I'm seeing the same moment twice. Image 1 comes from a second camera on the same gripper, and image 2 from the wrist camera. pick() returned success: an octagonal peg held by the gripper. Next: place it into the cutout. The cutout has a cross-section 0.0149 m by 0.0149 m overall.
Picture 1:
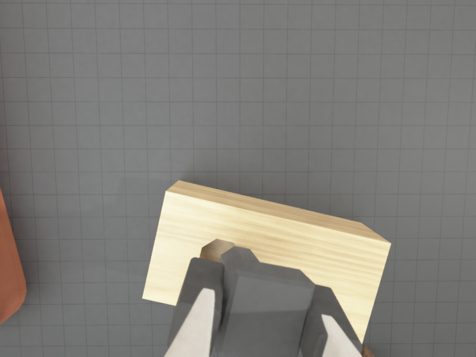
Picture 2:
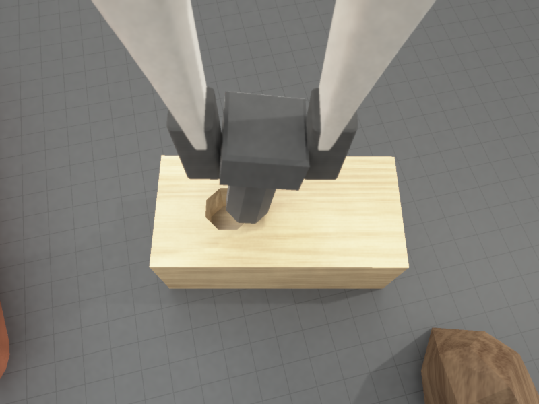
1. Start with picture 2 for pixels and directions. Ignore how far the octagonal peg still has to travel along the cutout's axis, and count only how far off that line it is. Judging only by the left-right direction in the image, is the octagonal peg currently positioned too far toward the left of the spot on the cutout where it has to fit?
No
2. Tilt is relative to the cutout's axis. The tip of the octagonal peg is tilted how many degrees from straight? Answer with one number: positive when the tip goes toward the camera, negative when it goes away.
+3°
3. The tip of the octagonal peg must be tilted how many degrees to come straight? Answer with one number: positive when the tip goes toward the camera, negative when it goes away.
-3°
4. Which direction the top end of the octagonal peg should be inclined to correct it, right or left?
It should be inclined to the left.
